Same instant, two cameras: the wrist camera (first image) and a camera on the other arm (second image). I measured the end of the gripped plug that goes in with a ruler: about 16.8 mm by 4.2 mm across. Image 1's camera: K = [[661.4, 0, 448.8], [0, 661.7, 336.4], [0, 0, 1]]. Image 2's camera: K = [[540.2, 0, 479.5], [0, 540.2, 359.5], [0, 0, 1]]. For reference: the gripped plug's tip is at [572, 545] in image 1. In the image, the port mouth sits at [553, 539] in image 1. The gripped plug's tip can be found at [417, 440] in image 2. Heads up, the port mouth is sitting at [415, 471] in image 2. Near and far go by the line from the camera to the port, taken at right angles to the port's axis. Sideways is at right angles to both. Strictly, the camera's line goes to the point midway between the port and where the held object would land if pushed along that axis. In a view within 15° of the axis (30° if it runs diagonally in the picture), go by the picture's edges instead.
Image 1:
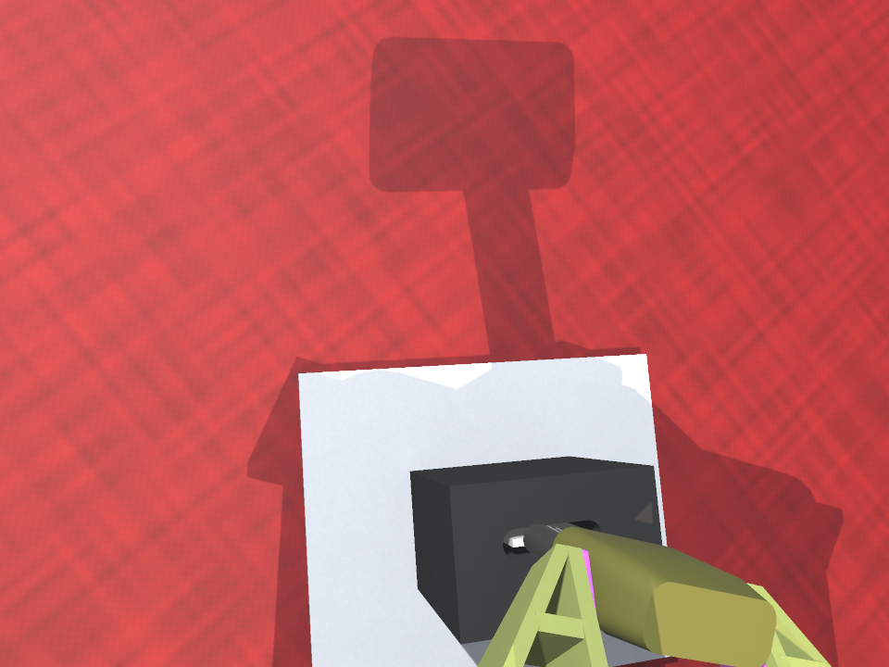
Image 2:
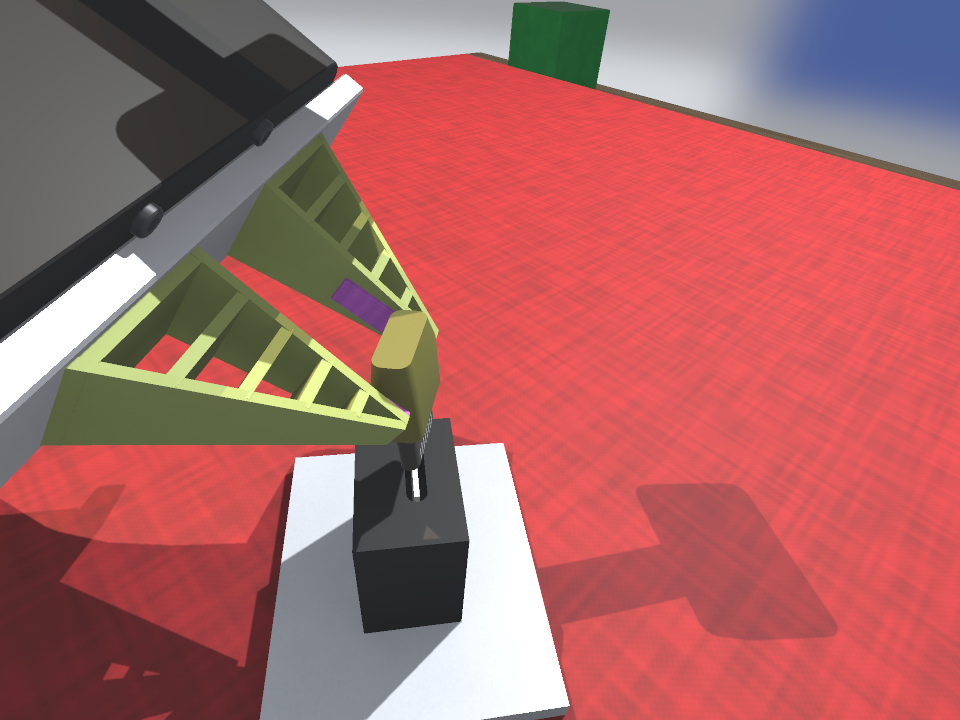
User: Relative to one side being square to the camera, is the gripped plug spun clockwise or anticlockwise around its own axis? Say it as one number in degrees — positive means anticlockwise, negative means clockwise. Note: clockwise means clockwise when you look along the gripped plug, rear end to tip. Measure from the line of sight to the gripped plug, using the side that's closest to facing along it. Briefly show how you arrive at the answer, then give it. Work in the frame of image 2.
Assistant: Across its tip, its midline runs from [408, 439] to [427, 441]
Square to the camera, that would run from [408, 442] to [427, 438]
So it's rolled about 21° clockwise
Final answer: -21
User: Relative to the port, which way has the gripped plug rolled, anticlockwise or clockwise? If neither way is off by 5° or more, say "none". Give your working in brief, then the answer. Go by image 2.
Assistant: Across its tip, its midline runs from [408, 439] to [427, 441]
Matched to the port, that would run from [408, 441] to [427, 439]
So it's rolled about 18° clockwise
Final answer: clockwise
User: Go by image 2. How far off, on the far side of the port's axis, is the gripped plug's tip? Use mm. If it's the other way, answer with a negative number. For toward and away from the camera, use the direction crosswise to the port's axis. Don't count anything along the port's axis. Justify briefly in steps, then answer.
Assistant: Image 2: tip at [417, 440], port at [415, 471]
Image 1: tip at [572, 545], port at [553, 539]
Let g be the gap along the axis, d the offset away from image 2's camera, and s the offset to the right in image 2
s ≈ 0.7 mm
In image 2 it looks 6.8 mm out along the axis: 0.63 g + 0.77 d = 6.8
In image 1 it looks 3.0 mm out along the axis: 0.4 g - 0.83 d - 0.38 s = 3.0
Solving: g = 9.8 mm, d = 0.8 mm
Final answer: 0.8
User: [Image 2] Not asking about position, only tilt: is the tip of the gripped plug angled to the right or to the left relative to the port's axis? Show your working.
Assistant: Tip at [417, 440]
30 mm back along its center line: [401, 340]
If it were straight, that would be at [417, 333]
The difference has a component of 16.3 px to the left
At about 5.32 px/mm, that's 16.3 / 5.32 = 3.1 mm
Its rear end leans asin(3.1 / 30) = 6° that way, so its tip points to the right
Final answer: right
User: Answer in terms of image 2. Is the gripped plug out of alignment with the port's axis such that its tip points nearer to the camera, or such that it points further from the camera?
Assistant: further
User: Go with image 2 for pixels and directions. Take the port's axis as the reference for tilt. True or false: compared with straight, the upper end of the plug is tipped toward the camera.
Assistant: True
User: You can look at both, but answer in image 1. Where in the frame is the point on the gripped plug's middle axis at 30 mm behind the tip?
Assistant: [707, 623]
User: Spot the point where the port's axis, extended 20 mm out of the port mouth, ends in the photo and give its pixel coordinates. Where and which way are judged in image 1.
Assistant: [610, 564]
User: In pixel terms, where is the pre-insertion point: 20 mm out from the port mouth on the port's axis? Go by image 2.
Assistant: [414, 410]
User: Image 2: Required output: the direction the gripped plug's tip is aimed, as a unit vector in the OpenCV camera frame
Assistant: [0.03, 0.73, 0.69]
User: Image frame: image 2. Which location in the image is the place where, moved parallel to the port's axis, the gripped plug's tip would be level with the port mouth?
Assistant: [418, 468]
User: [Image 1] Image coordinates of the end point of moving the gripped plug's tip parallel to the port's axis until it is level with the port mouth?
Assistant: [548, 535]
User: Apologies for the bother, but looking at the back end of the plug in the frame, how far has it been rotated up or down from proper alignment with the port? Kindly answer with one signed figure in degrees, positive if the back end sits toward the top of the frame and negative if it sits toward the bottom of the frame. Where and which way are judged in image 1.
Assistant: -4°
